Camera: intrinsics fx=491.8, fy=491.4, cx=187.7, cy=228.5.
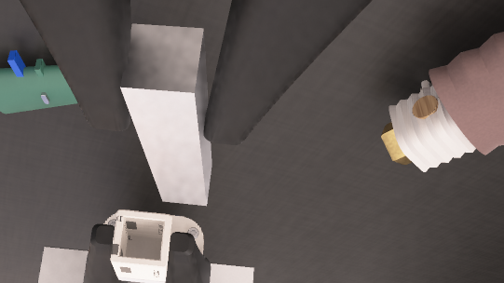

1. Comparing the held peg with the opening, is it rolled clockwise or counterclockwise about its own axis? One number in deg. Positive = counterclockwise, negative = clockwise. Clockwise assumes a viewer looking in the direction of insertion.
-2
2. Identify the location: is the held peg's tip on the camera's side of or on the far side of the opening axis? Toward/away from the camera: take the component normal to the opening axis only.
far side
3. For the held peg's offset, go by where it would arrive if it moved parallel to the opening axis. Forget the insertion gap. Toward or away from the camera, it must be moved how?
Toward the camera
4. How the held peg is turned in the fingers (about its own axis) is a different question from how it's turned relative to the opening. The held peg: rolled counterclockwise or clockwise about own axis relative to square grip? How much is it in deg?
clockwise, 2 deg
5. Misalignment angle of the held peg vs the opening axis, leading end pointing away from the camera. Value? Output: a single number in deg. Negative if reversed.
0
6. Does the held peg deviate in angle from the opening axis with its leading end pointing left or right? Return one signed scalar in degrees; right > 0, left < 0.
8
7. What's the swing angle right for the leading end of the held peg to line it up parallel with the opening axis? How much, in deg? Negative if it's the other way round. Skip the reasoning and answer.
-8
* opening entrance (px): (141, 238)
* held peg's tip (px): (187, 182)
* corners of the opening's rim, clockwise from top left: (124, 216), (164, 220), (159, 259), (118, 255)
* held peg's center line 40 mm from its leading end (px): (167, 81)
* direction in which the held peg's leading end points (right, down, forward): [0.07, 0.27, 0.96]
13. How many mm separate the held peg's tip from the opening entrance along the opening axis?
Unclear when looking along the axis: about 15 to 30 mm. A side view would help.
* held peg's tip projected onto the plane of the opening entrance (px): (181, 218)
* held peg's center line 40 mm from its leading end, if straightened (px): (205, 80)
